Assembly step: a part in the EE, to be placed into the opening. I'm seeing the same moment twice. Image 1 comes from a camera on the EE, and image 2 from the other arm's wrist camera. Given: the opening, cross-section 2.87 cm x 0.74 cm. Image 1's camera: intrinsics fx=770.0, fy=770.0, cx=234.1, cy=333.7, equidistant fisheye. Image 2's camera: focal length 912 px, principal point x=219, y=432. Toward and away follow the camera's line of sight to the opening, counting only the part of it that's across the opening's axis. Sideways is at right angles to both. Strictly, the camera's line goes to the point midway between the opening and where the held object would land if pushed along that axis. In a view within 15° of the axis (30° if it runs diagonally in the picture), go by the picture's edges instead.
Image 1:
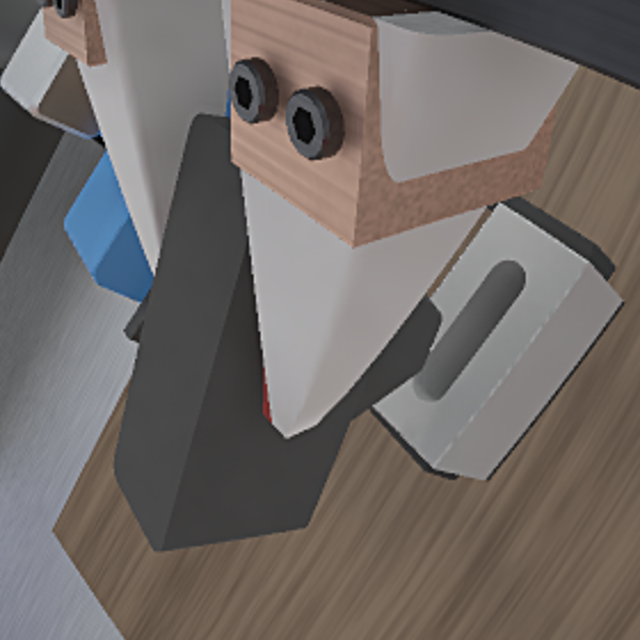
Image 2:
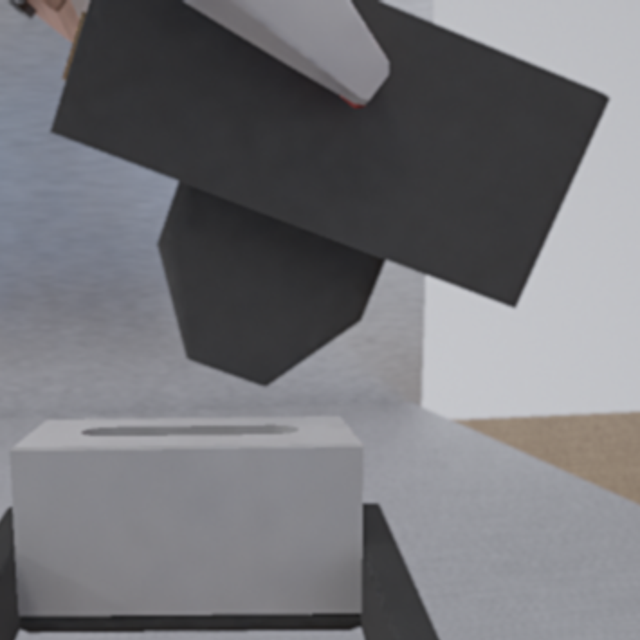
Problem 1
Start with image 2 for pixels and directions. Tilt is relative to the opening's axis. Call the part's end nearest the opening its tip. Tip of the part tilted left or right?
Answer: Left
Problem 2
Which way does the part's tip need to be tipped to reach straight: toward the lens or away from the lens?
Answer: Toward the lens, by 5°.
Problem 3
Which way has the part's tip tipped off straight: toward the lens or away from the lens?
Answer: Away from the lens, by 5°.
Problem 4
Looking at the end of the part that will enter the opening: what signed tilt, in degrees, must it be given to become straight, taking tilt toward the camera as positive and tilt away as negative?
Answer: 5°
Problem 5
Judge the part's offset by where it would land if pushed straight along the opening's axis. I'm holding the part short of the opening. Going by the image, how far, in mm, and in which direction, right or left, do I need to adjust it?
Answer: 4.9 mm, left
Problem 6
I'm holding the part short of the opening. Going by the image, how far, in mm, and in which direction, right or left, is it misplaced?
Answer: 4.9 mm, right
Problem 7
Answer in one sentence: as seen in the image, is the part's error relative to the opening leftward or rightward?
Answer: Its error is rightward.
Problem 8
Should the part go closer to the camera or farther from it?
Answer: Farther
